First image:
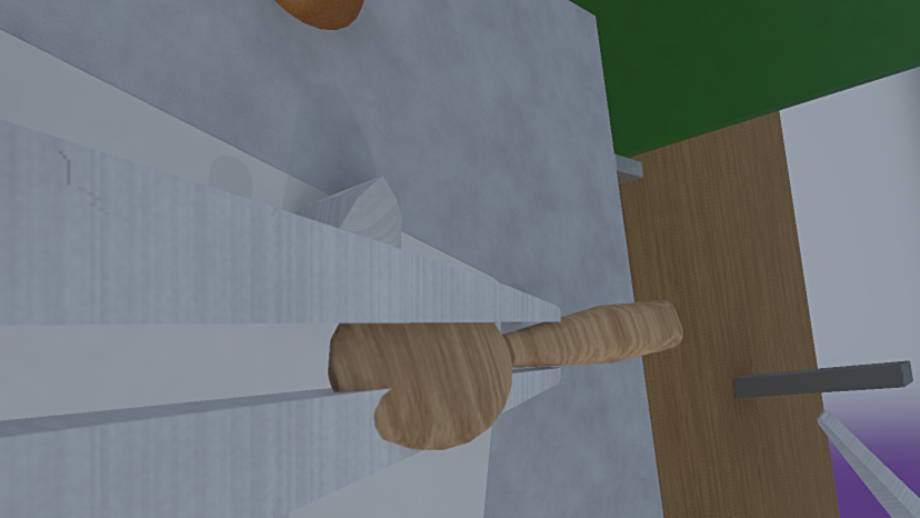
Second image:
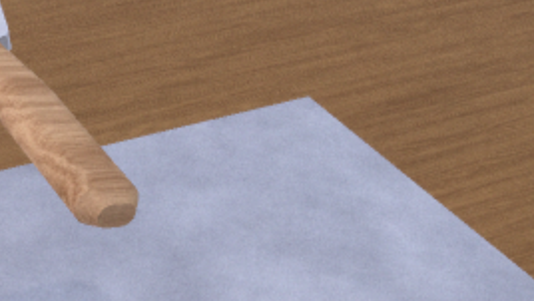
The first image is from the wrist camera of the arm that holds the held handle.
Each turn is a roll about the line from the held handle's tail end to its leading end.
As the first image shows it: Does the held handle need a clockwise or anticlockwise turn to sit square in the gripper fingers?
clockwise

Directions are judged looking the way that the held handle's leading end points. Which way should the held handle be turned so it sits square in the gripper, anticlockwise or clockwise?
clockwise

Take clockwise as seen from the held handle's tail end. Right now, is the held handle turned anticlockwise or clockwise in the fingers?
anticlockwise

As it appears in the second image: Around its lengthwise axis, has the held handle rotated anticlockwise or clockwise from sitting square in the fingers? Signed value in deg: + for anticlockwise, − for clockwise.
-20
